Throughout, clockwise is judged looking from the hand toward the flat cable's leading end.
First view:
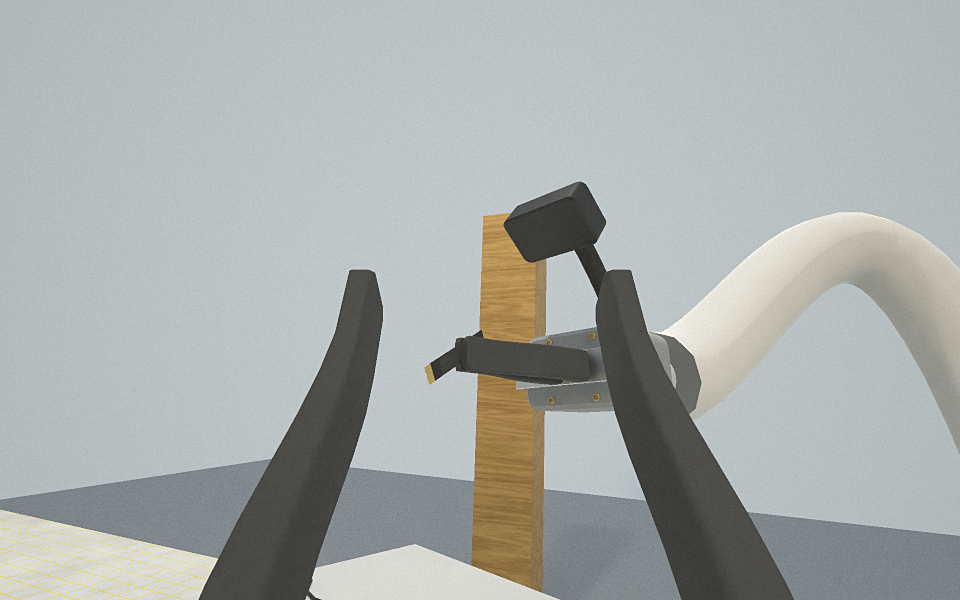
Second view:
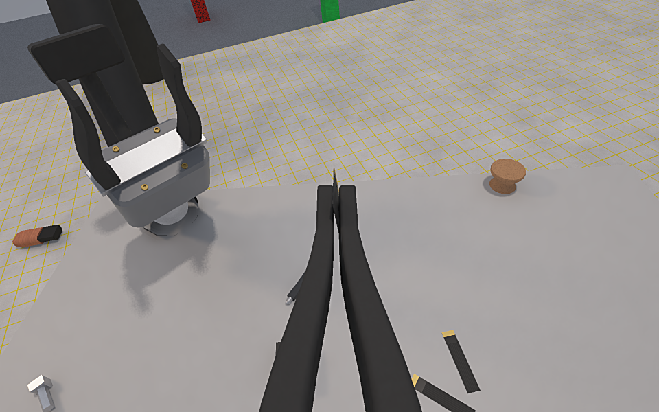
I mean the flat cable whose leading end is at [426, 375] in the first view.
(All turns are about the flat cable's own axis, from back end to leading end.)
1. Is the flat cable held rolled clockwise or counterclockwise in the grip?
Counterclockwise
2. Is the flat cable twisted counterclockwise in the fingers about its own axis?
Yes
